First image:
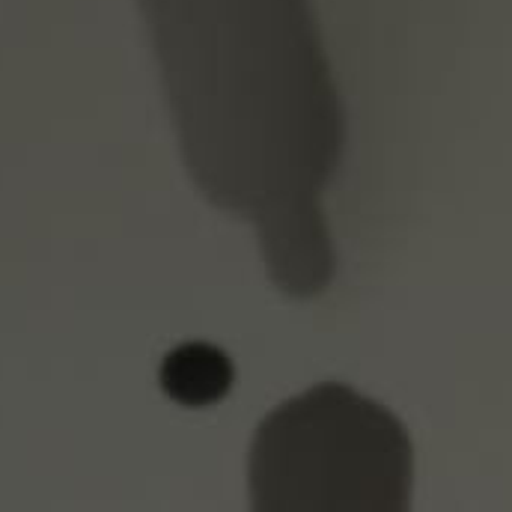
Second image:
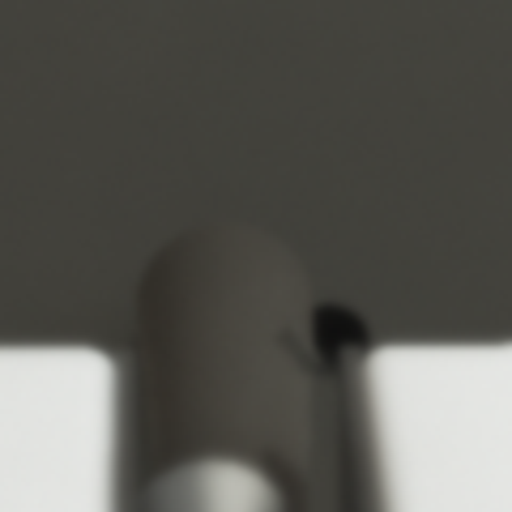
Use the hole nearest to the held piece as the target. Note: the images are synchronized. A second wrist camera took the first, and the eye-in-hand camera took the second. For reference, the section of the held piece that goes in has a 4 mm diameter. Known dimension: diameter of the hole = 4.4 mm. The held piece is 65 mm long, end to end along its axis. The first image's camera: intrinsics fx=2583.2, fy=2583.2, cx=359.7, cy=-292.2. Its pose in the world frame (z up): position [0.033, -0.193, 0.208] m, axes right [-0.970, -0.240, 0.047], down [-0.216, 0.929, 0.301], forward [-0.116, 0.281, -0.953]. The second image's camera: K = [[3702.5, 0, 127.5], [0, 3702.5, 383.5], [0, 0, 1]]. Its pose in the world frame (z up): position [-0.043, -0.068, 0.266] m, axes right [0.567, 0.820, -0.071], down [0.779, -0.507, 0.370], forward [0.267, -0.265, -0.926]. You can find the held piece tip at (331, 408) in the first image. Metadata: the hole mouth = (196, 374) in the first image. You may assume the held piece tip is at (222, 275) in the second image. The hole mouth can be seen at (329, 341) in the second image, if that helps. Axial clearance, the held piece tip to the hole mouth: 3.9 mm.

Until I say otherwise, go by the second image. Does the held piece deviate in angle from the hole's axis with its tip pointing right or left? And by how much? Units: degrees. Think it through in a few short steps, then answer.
Tip at (222, 275)
20 mm back along its center line: (229, 415)
If it were straight, that would be at (202, 416)
The difference has a component of 26.9 px right
At about 20.58 px/mm, that's 26.9 / 20.58 = 1.3 mm
Its back end leans asin(1.3 / 20) = 4° that way, so its tip points left
So: Left, 4°
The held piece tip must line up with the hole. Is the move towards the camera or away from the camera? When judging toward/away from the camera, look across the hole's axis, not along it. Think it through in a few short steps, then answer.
The second image: tip at (222, 275), hole at (329, 341)
The first image: tip at (331, 408), hole at (196, 374)
Let g be the gap along the axis, d the offset away from the second image's camera, and s the offset to the right in the second image
s ≈ -6.2 mm
In the second image it looks -3.2 mm out along the axis: 0.36 g + 0.93 d + 0.04 s = -3.2
In the first image it looks 1.8 mm out along the axis: 0.53 g - 0.66 d + 0.54 s = 1.8
Solving: g = 3.9 mm, d = -4.7 mm
So: Away
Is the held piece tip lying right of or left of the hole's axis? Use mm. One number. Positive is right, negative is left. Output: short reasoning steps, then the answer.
Tip at (222, 275), hole at (329, 341)
Gap along the axis ≈ 3.9 mm
Pushed straight in, it lands at (225, 251)
Its miss has a component of 112.5 px left
Scale that way ≈ 18.26 px/mm
Offset = 112.5 / 18.26 = 6.2 mm
So: -6.2
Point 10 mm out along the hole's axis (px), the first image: (194, 474)
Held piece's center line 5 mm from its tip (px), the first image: (330, 463)
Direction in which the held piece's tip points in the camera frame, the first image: [0.00, -0.34, 0.94]
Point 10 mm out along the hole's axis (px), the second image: (326, 409)
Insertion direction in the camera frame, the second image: [0.07, -0.37, 0.93]
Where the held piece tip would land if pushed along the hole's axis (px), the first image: (329, 371)
